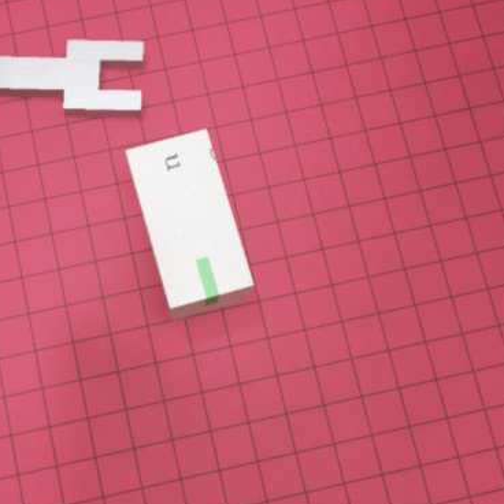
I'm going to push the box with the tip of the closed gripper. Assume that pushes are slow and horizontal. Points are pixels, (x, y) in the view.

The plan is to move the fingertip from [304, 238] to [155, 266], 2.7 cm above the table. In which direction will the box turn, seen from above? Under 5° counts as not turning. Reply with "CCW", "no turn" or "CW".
CW
